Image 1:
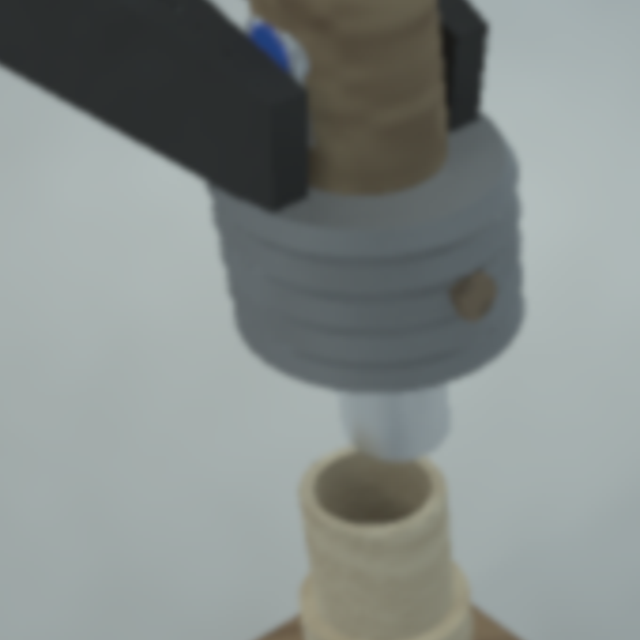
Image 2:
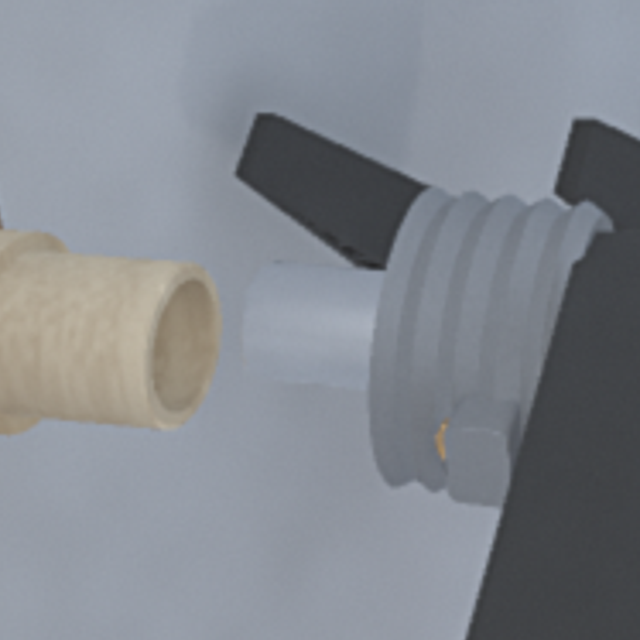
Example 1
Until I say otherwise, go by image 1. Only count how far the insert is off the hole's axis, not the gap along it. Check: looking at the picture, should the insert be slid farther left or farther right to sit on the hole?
Farther left

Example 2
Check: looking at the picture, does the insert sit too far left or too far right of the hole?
Too far right
